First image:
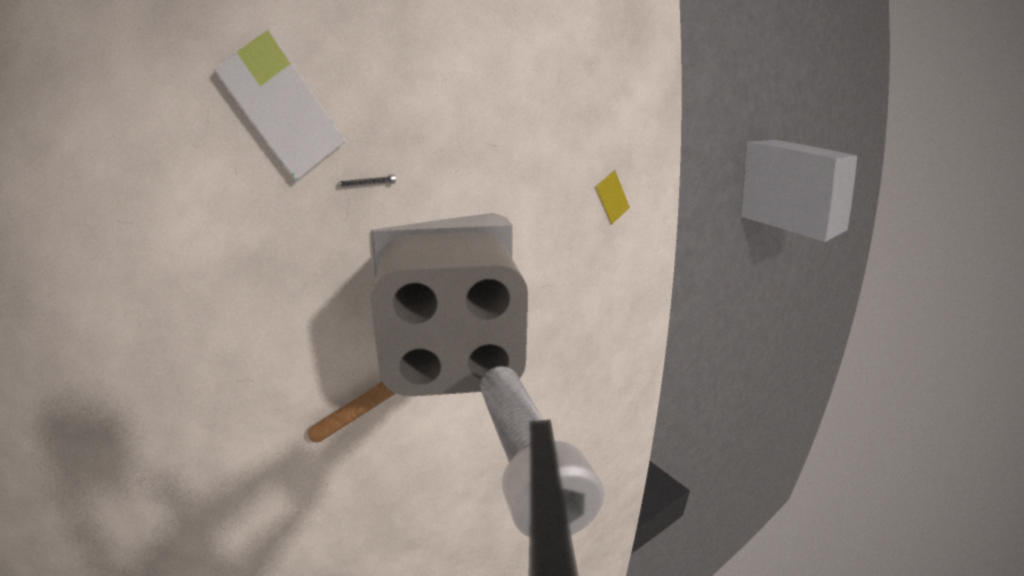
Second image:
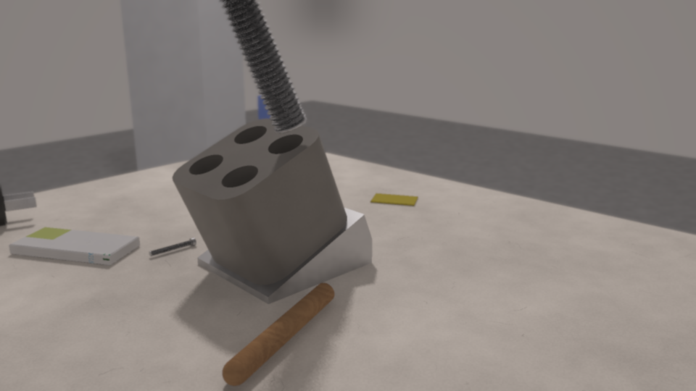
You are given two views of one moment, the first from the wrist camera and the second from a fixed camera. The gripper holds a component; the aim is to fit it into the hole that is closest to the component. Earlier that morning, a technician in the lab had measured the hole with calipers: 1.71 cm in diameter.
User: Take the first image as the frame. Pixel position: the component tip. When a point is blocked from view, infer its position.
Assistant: (499, 384)
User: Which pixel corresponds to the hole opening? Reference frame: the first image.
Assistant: (488, 362)
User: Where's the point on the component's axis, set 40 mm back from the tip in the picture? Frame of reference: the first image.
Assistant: (523, 434)
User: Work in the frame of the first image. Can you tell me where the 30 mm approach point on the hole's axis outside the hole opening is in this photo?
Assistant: (499, 404)
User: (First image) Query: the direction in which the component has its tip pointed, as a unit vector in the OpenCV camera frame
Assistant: [-0.22, -0.22, 0.95]
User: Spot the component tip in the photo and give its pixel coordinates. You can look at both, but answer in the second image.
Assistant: (291, 126)
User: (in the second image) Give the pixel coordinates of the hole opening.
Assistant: (285, 144)
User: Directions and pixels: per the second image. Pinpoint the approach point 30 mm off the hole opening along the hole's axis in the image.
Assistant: (263, 85)
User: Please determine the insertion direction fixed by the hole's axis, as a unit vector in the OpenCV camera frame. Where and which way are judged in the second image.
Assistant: [0.27, 0.81, 0.53]
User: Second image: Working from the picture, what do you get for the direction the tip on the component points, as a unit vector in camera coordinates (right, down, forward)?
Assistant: [0.34, 0.85, 0.40]
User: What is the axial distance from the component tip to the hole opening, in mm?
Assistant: 8.7 mm
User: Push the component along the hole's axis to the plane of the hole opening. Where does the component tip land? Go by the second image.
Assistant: (297, 142)
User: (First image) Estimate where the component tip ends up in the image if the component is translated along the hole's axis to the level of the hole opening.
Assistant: (496, 372)
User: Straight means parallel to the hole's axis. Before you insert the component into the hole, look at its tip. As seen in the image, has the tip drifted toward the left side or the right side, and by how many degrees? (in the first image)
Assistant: The left side, 4 degrees
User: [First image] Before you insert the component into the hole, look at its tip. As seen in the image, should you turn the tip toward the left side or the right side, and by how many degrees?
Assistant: The right side, 4 degrees
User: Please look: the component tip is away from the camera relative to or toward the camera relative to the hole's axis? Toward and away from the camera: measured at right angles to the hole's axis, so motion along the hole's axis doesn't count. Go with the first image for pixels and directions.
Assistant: Away
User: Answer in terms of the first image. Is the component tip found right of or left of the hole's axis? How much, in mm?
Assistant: Right, 1.9 mm
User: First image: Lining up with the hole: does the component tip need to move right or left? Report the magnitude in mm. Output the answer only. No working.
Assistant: Left, 1.9 mm
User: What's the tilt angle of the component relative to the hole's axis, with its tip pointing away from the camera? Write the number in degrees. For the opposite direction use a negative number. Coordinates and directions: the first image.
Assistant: +8
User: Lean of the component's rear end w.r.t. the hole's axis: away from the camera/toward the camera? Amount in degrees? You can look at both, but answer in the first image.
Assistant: Toward, 8 deg
